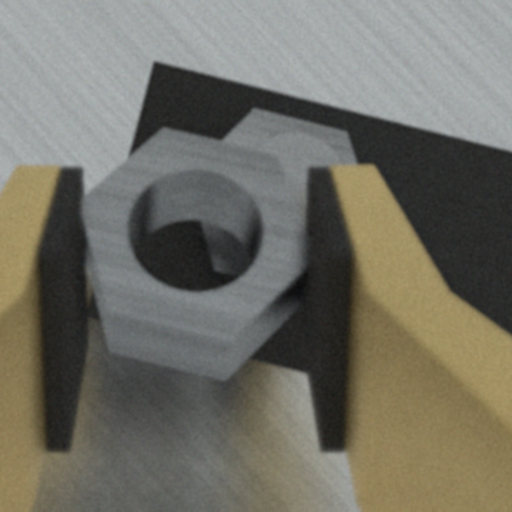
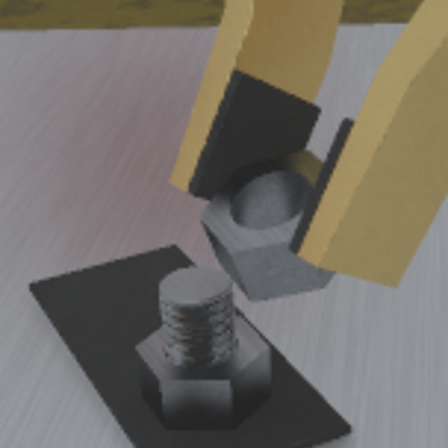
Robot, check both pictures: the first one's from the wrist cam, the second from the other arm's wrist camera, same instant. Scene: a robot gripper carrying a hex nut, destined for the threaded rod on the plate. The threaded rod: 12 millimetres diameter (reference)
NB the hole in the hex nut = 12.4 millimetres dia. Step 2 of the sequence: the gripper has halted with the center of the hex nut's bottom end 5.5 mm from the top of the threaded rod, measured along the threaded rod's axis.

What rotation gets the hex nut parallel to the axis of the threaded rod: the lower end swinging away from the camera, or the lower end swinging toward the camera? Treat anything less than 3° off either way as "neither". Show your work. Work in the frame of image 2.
If it were straight, the hex nut would be seen about 63° from end-on
It's seen about 51° from end-on
Its rear end leans 63 - 51 = 12° toward the camera, so its lower end points away from the camera
Final answer: Toward
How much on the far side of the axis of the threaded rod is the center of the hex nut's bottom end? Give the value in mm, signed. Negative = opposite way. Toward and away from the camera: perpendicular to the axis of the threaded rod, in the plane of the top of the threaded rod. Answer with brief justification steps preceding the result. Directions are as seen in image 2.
Image 2: lower end at (290, 252), threaded rod at (195, 283)
Image 1: lower end at (192, 276), threaded rod at (295, 182)
Let g be the gap along the axis, d the offset away from image 2's camera, and s the offset to the right in image 2
s ≈ 14.9 mm
In image 2 it looks 3.2 mm out along the axis: 0.88 g + 0.48 d - 0.02 s = 3.2
In image 1 it looks -2.2 mm across the axis (right is positive): 1.0 d + 0.03 s = -2.2
Solving: g = 5.4 mm, d = -2.6 mm
Final answer: -2.6
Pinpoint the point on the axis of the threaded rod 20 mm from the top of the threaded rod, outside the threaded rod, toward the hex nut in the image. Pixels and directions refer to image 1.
(325, 145)
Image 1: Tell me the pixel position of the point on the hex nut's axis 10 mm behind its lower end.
(195, 229)
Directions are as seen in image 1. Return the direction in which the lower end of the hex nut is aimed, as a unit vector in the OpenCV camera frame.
[-0.03, 0.54, 0.84]
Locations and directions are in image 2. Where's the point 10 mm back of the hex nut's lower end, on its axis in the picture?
(271, 201)
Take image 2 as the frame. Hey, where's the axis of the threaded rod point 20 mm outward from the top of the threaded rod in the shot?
(183, 159)
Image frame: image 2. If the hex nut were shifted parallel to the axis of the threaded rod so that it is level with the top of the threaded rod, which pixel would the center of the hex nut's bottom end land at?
(291, 284)
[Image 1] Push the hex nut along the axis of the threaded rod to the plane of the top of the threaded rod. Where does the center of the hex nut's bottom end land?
(189, 281)
